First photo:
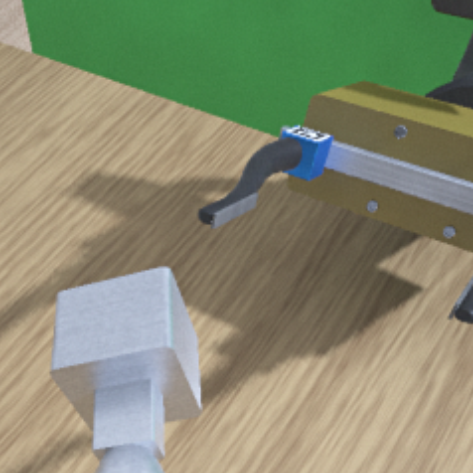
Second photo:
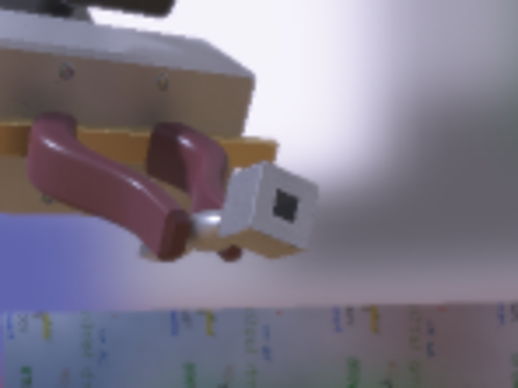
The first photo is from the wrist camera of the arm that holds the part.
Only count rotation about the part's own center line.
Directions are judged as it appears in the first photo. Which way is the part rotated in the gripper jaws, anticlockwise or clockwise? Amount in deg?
anticlockwise, 18.8°
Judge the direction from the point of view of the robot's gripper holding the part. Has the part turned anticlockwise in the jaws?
yes
